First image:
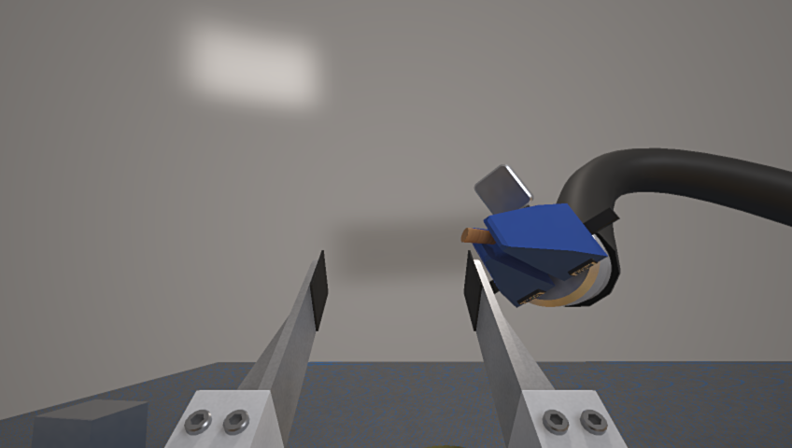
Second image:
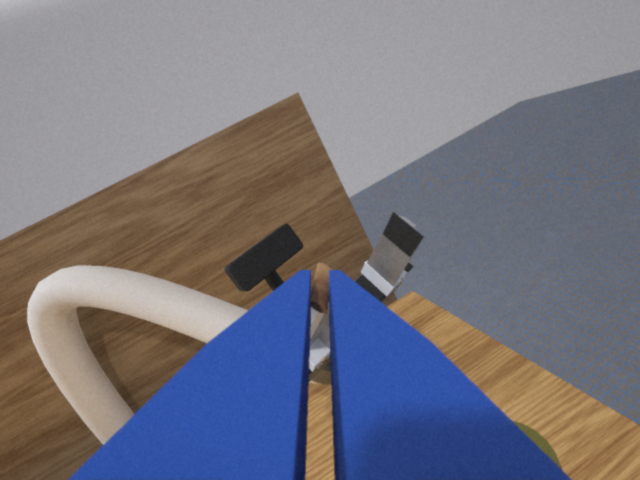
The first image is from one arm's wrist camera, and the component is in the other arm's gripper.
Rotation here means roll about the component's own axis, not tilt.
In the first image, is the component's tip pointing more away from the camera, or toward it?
Toward

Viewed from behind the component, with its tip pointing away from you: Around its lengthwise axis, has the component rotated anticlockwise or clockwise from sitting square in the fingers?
Clockwise

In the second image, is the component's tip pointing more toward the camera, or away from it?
Away

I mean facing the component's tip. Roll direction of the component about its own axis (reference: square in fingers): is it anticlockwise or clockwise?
Anticlockwise

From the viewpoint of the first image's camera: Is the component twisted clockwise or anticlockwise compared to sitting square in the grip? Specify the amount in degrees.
Anticlockwise, 32 deg
